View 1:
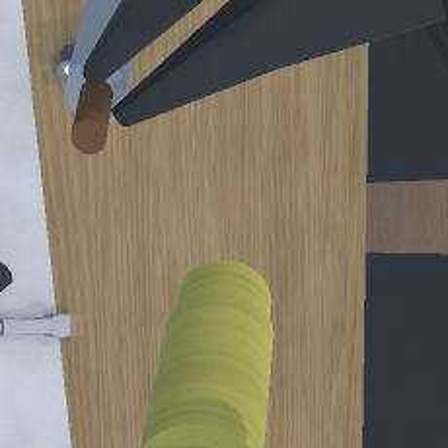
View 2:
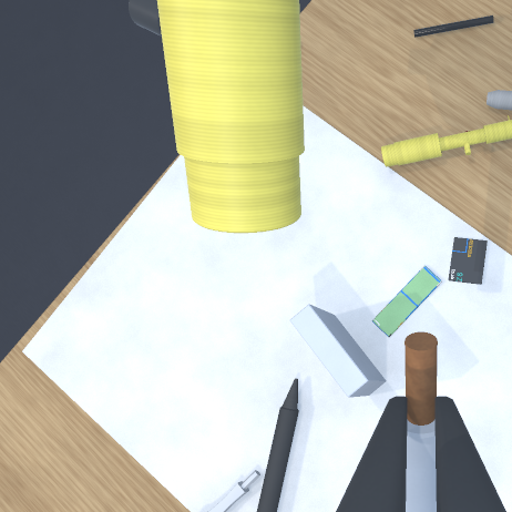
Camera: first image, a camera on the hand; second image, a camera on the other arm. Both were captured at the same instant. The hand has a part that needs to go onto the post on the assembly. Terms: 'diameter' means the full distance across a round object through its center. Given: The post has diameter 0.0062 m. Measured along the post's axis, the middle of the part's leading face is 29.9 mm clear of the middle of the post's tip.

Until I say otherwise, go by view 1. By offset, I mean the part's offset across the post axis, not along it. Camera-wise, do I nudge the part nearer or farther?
nearer
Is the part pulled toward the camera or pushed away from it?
pushed
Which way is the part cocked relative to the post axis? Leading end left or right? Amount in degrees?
Right, 6 deg
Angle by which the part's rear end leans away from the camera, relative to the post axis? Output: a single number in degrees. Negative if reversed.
+1
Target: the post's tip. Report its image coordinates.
(88, 137)
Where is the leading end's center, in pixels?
(224, 300)
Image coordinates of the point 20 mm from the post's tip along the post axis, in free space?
(78, 191)
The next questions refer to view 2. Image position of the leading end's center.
(248, 216)
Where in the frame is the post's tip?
(421, 341)
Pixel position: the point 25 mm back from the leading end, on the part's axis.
(232, 26)
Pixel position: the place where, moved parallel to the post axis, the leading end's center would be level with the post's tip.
(274, 377)
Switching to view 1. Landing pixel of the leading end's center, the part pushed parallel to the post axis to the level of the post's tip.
(221, 211)
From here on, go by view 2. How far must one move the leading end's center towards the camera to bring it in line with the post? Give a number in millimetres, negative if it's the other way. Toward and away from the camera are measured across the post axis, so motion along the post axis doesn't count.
-7.1
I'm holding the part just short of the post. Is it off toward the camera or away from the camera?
It's off toward the camera.
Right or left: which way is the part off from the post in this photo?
It's off to the left.
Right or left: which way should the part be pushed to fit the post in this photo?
It should be pushed to the right.
